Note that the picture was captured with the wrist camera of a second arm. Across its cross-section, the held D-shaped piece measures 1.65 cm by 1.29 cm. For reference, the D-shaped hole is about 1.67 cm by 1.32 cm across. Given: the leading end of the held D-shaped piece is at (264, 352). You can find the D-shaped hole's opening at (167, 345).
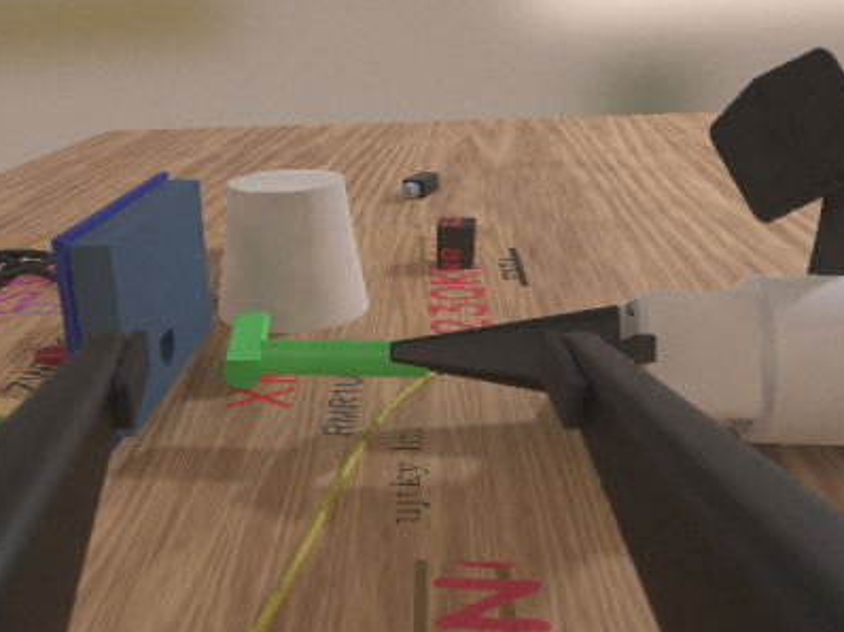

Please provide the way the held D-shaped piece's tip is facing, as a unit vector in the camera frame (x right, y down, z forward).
[-0.98, 0.00, 0.17]
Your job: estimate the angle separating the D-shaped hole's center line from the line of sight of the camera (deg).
72
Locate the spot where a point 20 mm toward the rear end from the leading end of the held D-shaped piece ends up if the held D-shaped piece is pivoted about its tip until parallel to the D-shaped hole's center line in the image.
(317, 353)
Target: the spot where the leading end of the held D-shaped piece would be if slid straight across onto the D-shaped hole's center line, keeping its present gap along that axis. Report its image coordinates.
(267, 346)
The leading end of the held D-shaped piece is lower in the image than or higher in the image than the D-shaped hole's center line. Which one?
lower
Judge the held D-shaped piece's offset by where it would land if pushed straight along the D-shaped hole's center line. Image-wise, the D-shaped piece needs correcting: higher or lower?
Higher
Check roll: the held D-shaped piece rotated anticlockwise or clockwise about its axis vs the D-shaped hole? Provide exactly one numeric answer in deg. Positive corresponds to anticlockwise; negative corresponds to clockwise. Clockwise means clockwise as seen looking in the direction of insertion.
-25
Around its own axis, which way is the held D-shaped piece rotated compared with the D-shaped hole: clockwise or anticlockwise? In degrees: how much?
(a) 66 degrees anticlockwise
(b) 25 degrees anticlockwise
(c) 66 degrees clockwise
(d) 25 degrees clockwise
d
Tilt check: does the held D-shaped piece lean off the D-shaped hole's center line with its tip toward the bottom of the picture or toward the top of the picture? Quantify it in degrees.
0 degrees
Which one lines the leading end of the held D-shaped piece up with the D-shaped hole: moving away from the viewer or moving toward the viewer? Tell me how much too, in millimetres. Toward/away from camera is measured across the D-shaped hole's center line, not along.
Hard to tell from this view: probably between 0.0 mm and 12.0 mm away. I'd look again from closer, or from another side.
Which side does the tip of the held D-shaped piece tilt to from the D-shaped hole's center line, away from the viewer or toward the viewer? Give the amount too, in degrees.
0 degrees
